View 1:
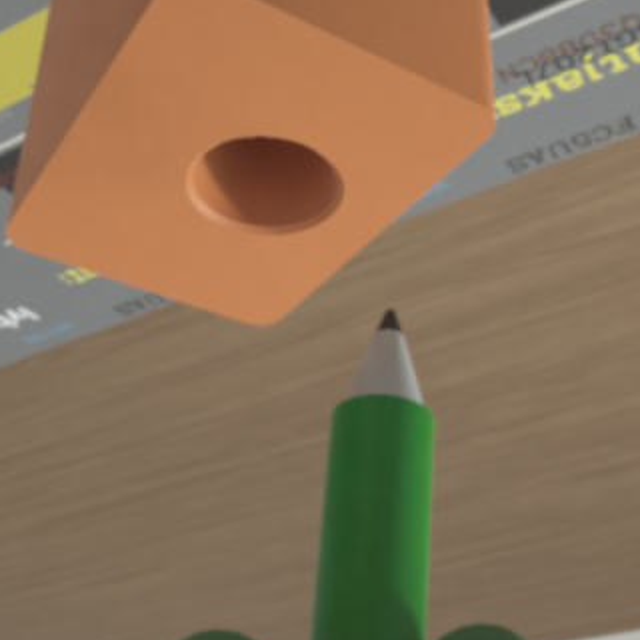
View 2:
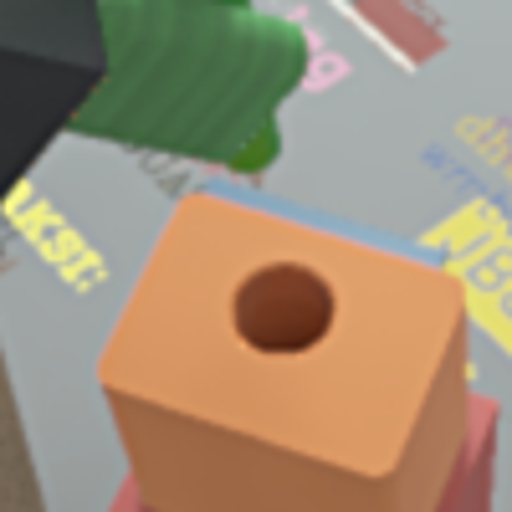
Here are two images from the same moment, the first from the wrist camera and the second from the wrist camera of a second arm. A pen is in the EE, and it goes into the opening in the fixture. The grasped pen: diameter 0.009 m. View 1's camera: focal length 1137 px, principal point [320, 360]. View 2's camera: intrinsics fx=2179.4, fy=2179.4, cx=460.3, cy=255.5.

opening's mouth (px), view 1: [264, 188]
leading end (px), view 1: [390, 311]
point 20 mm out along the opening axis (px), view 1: [254, 365]
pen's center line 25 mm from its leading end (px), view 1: [372, 567]
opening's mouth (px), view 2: [282, 309]
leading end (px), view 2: [258, 184]
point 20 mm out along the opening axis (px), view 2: [270, 238]
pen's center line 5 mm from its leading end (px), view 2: [253, 167]
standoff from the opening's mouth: 14.3 mm
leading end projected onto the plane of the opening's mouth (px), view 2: [267, 235]
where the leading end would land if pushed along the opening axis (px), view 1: [389, 188]

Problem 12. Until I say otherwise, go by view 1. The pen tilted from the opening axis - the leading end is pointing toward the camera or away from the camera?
away

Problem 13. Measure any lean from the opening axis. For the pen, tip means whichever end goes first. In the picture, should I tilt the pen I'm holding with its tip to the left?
Yes

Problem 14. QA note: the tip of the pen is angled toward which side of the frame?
Right

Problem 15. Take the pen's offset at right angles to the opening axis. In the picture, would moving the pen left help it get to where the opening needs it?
Yes
